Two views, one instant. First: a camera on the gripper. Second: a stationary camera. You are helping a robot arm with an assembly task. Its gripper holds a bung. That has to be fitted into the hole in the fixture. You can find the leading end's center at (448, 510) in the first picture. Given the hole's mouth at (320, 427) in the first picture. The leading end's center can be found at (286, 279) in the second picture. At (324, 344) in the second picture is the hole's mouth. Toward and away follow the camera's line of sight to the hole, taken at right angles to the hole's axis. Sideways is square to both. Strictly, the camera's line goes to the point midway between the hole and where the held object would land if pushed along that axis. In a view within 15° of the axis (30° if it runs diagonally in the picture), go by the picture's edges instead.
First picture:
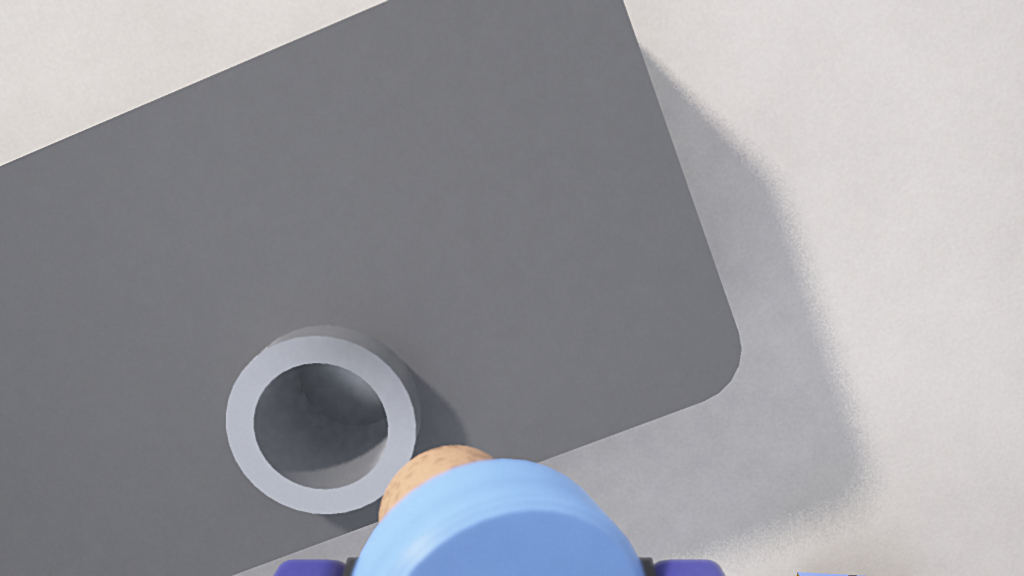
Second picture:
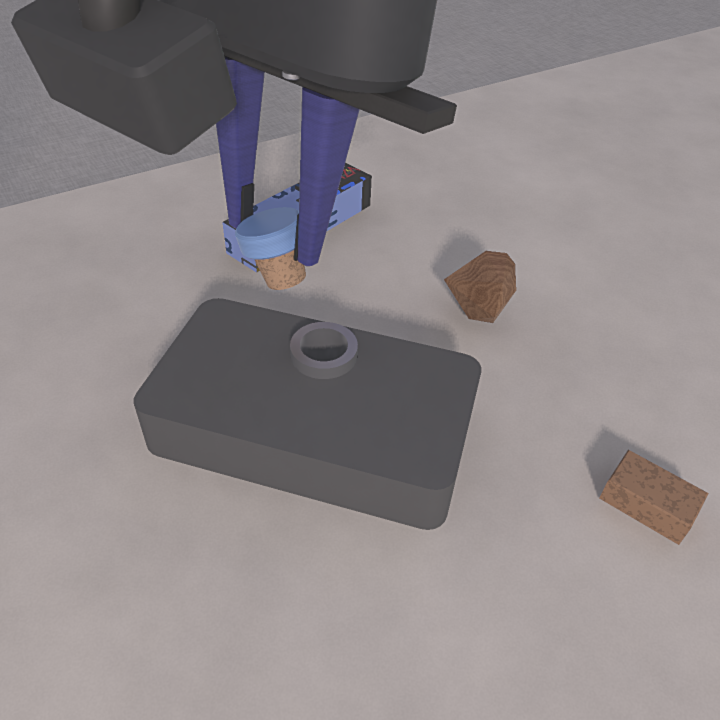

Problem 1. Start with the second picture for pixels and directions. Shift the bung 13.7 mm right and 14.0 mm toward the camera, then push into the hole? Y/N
No. Swing the bung's rear end 14.0 degrees right and 11.2 degrees toward the camera, pivoting on its leading end. Then make that move, and guide it straight in.
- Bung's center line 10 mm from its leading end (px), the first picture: (470, 556)
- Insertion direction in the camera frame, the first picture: [0.00, -0.21, 0.98]
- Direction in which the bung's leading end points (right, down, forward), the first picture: [-0.31, -0.18, 0.94]
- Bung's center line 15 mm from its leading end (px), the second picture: (275, 244)
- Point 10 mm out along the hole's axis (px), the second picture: (323, 325)
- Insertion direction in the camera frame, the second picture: [-0.04, 0.70, 0.71]
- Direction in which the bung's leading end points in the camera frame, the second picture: [0.22, 0.80, 0.56]
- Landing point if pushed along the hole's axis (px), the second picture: (288, 321)
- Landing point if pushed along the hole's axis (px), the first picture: (460, 433)
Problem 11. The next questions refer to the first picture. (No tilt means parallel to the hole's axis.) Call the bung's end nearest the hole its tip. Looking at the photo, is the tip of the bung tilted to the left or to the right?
To the left.
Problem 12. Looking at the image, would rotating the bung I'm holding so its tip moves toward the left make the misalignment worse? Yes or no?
Yes
